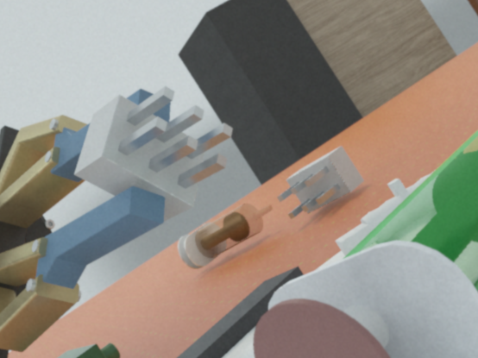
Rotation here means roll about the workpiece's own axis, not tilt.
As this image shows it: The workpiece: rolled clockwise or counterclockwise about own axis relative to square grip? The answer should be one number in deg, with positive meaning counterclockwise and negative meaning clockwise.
-10
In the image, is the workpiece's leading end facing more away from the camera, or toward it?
toward
